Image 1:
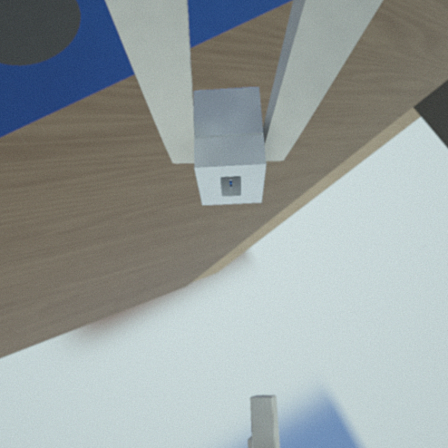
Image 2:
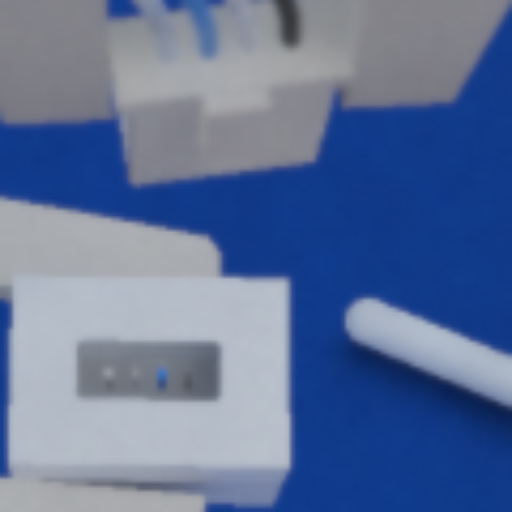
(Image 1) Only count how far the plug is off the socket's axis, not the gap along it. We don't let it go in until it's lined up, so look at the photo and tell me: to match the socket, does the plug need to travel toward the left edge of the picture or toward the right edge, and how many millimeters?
Toward the left edge, 5.0 mm
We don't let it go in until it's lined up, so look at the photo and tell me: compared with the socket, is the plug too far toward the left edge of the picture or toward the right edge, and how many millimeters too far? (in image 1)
Toward the right edge, 5.0 mm
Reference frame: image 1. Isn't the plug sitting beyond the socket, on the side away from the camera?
Yes
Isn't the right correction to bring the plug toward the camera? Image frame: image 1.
Yes
